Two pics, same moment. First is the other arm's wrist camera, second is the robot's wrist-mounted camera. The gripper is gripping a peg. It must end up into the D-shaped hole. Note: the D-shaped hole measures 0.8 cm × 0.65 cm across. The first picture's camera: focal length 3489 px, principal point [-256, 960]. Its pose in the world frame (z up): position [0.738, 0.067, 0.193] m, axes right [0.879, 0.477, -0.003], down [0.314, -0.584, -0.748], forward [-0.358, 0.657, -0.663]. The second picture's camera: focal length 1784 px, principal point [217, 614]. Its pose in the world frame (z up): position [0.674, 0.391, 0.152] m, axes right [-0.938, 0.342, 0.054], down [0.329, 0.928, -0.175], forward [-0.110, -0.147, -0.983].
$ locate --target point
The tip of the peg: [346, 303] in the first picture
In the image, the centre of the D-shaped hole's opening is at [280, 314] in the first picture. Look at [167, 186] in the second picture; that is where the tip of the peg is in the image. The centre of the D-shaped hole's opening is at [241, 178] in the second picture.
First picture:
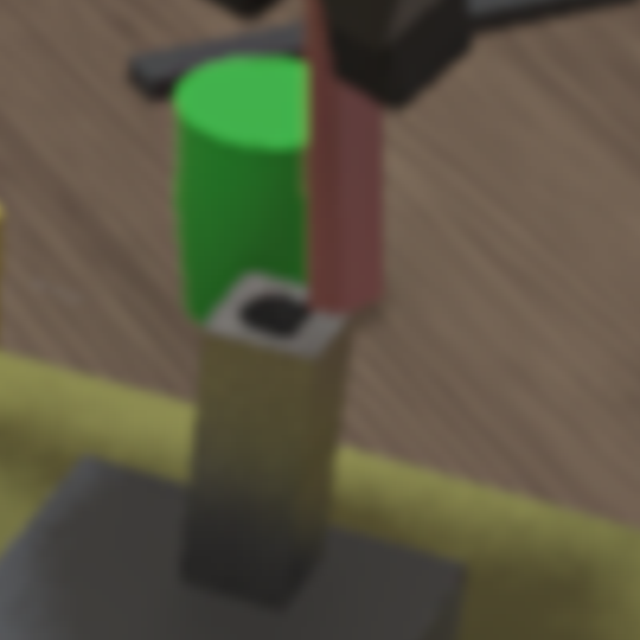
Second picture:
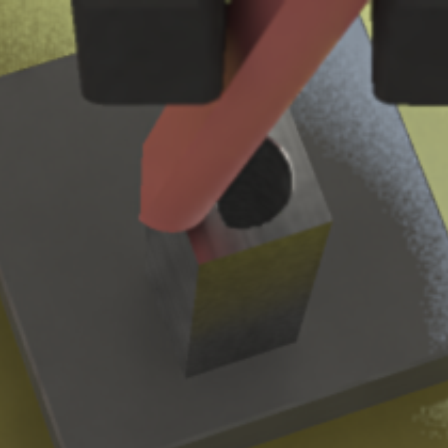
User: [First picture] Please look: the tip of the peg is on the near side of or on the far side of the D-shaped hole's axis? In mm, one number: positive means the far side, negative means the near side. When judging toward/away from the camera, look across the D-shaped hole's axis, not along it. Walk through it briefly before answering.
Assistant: The first picture: leading end at [346, 303], D-shaped hole at [280, 314]
The second picture: leading end at [167, 186], D-shaped hole at [241, 178]
Let g be the gap along the axis, d the offset away from the first picture's camera, and s the offset to the right in the first picture
s ≈ 5.9 mm
In the first picture it looks 1.6 mm out along the axis: 0.86 g + 0.51 d - 0.01 s = 1.6
In the second picture it looks -1.5 mm out along the axis: 0.41 g - 0.62 d - 0.67 s = -1.5
Solving: g = 3.1 mm, d = -1.9 mm
Final answer: -1.9
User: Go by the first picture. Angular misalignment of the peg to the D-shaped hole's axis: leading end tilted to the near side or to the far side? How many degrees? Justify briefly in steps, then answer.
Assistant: If it were straight, the peg would be seen about 60° from end-on
It's seen about 70° from end-on
Its back end leans 70 - 60 = 10° to the far side, so its leading end points to the near side
Final answer: near side, 10°
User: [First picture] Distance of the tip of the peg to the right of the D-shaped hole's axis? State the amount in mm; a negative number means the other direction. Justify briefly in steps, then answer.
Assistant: Leading end at [346, 303], D-shaped hole at [280, 314]
Gap along the axis ≈ 3.0 mm
Pushed straight in, it lands at [343, 331]
Its miss has a component of 64.0 px right
Scale that way ≈ 10.84 px/mm
Offset = 64.0 / 10.84 = 5.9 mm
Final answer: 5.9
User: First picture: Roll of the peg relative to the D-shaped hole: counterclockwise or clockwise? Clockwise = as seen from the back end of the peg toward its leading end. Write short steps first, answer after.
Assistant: Across its leading end, its midline runs from [323, 296] to [369, 309]
Matched to the D-shaped hole, that would run from [317, 300] to [375, 305]
So it's rolled about 21° clockwise
Final answer: clockwise
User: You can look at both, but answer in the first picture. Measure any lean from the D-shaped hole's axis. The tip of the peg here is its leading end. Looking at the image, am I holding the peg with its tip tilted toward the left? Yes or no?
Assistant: No
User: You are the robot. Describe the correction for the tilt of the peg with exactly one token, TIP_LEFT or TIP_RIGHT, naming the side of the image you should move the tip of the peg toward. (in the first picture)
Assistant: TIP_LEFT
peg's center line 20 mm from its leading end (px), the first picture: [344, 90]
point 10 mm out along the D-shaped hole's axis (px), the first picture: [291, 219]
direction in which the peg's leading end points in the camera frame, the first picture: [0.10, 0.86, 0.51]
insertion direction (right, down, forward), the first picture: [0.00, 0.75, 0.66]
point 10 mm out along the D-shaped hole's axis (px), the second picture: [250, 121]
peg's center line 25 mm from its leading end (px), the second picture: [260, 48]
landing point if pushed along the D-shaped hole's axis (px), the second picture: [166, 202]
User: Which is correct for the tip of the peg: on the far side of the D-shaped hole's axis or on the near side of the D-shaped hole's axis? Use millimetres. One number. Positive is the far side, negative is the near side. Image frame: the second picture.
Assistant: -2.7
